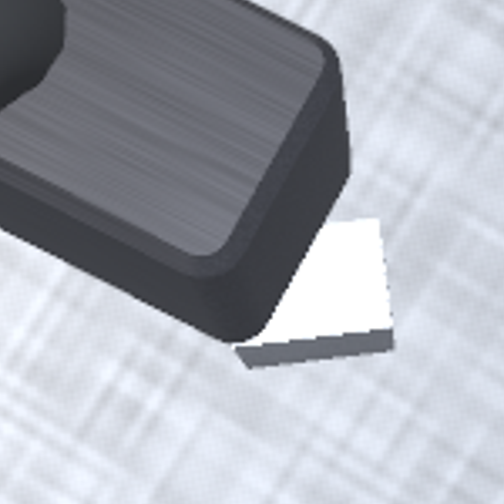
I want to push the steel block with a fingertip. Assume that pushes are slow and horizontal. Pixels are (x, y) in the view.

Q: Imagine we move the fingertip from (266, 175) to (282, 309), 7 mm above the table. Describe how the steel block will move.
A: It slides, and turns counterclockwise by about 60° (seen from above).
